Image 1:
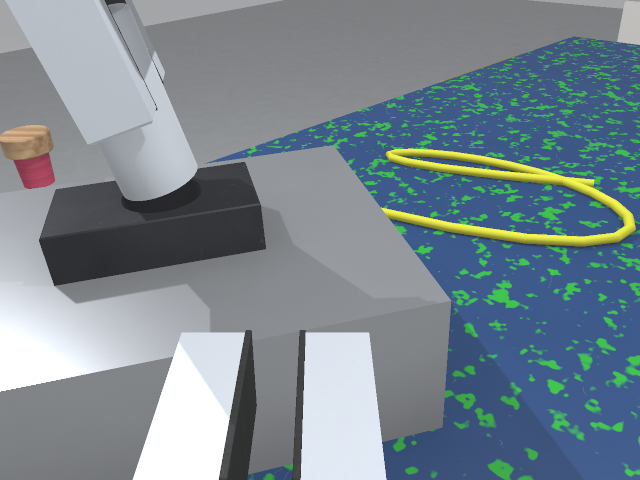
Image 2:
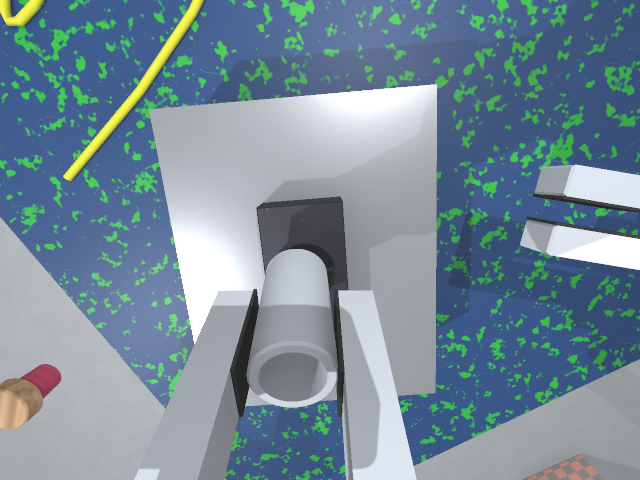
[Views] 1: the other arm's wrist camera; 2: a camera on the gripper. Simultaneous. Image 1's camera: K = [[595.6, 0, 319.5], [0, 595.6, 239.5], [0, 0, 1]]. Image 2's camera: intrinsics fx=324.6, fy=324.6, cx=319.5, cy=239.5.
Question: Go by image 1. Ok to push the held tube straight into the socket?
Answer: No. Tilt the held tube's tail end 12.5° right, pivoting on its tip. Shift the held tube 0.6 mm left and 4.1 mm to the near side. Then guide it straight in.

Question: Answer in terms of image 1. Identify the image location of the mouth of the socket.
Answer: (161, 194)

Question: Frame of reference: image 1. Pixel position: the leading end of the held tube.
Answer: (160, 179)

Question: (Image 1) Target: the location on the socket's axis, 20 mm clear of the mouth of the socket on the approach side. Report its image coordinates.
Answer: (151, 142)

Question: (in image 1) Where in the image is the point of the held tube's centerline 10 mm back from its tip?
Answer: (149, 155)

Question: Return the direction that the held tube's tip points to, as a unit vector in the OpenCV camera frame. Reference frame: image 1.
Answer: [0.25, 0.79, 0.56]

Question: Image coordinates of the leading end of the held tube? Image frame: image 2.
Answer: (296, 275)

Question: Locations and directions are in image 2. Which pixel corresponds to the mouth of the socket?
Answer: (305, 272)

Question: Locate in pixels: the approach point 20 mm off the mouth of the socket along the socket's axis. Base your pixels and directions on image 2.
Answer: (303, 288)

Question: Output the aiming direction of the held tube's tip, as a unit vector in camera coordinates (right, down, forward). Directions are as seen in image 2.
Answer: [-0.05, -0.44, 0.90]

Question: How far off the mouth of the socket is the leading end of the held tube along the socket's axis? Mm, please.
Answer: 4.4 mm

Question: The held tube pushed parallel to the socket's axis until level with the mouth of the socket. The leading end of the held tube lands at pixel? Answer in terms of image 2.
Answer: (297, 272)

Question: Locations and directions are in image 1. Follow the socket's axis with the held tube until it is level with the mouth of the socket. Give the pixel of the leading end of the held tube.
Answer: (162, 189)
